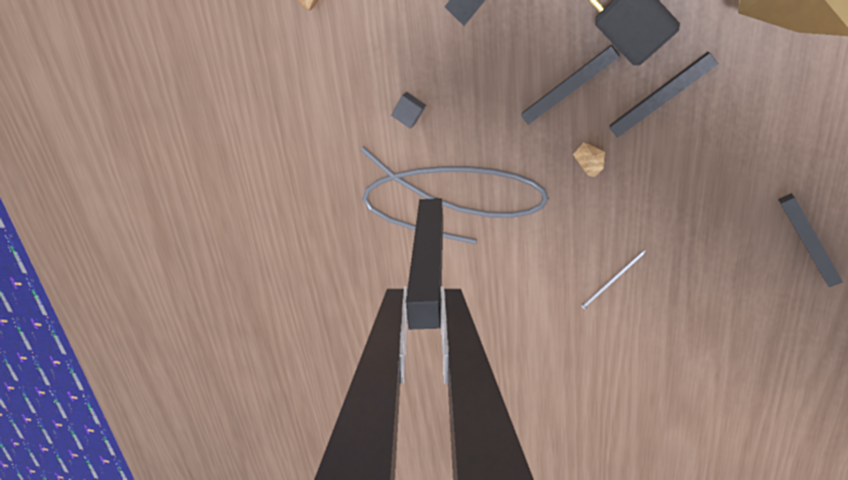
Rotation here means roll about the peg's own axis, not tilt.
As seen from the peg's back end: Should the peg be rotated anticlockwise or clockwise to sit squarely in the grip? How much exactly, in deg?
5° clockwise
